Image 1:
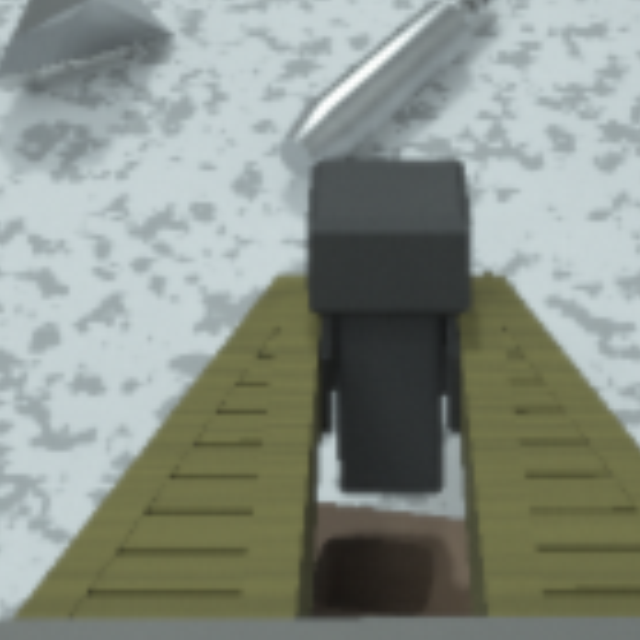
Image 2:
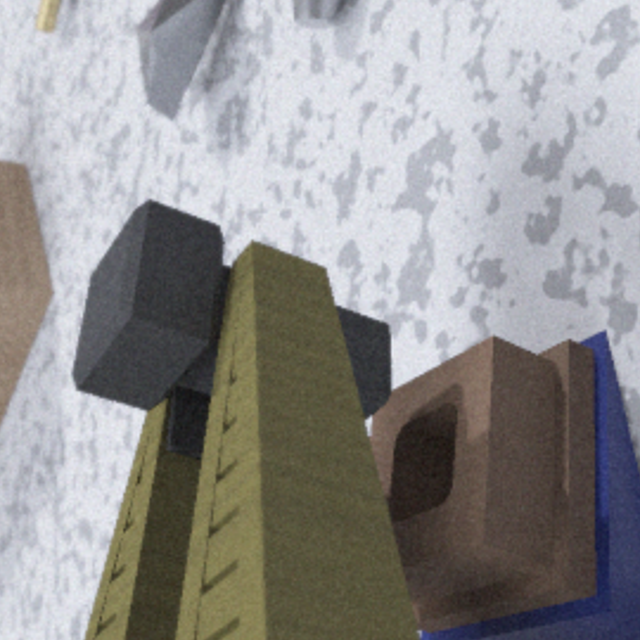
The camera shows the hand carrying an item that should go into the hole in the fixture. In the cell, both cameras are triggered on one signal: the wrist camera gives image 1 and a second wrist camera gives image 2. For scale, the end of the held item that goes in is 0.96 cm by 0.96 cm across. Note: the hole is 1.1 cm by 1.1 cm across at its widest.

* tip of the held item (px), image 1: [390, 465]
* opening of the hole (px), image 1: [373, 574]
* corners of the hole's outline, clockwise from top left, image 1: [326, 532], [440, 547], [424, 620], [302, 603]
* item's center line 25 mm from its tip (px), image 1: [388, 222]
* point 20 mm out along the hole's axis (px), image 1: [380, 385]
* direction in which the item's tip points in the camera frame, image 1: [0.02, 0.87, 0.48]
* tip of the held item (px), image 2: [365, 379]
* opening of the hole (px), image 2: [422, 462]
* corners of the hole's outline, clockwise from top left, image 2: [396, 428], [458, 397], [451, 501], [386, 526]
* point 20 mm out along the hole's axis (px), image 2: [250, 398]
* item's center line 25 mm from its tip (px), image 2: [137, 303]
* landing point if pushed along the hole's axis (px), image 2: [428, 404]
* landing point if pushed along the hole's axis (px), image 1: [387, 535]
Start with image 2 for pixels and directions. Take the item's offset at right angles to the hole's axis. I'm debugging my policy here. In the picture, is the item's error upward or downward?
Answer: Upward
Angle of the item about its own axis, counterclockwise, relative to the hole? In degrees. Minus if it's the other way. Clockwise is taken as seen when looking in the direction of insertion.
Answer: 9
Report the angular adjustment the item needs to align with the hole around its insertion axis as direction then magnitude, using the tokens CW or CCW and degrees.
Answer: CW 9
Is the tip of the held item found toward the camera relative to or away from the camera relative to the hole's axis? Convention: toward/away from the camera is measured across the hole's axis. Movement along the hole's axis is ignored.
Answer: away
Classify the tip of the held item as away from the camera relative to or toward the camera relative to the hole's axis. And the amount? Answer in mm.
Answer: away, 2.7 mm
